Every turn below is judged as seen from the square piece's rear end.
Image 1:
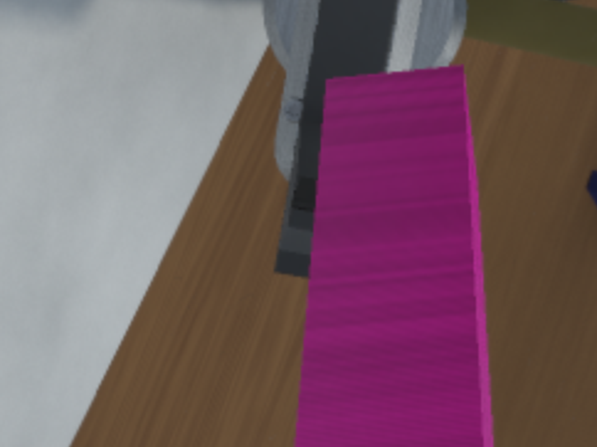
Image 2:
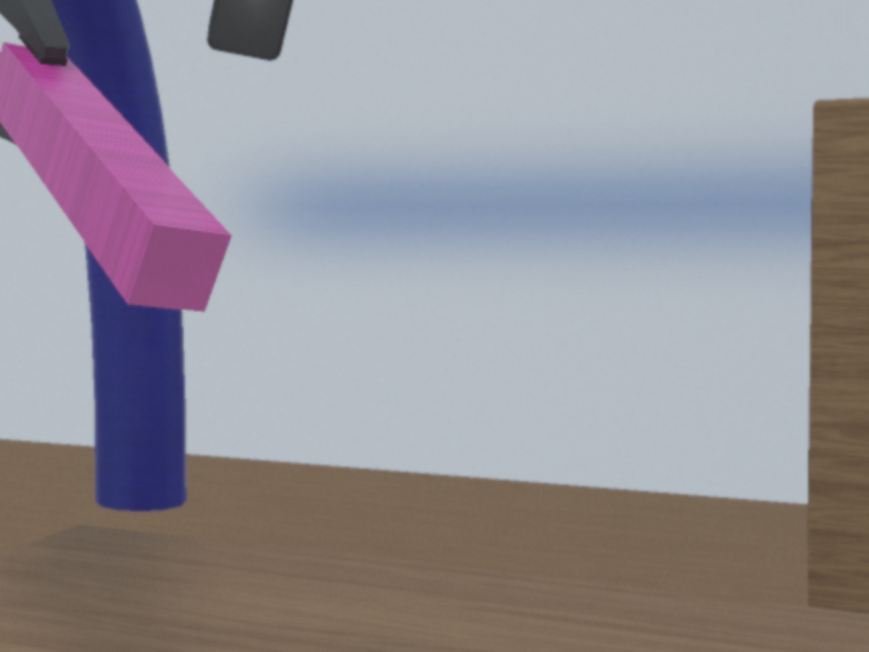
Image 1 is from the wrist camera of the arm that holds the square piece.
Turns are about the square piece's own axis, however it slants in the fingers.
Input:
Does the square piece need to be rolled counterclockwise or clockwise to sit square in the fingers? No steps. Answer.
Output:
Clockwise

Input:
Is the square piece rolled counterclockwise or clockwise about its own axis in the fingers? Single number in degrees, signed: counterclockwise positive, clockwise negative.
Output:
+7
